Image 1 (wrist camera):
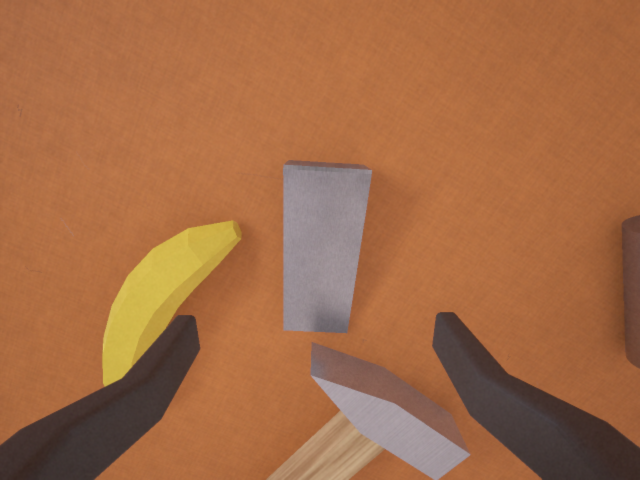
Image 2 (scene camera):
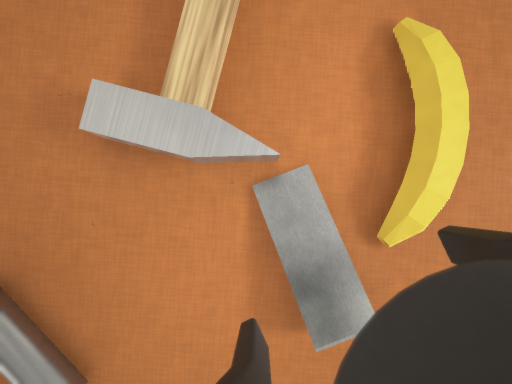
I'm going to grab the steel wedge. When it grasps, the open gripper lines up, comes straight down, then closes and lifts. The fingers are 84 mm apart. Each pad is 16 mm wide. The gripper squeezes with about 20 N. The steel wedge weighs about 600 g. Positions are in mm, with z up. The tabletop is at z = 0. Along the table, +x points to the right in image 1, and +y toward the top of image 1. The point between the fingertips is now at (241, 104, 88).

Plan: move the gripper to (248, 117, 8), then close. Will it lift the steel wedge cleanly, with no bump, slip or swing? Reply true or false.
true

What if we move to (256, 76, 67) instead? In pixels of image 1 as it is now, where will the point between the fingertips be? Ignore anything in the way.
(348, 357)

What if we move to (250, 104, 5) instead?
(330, 250)
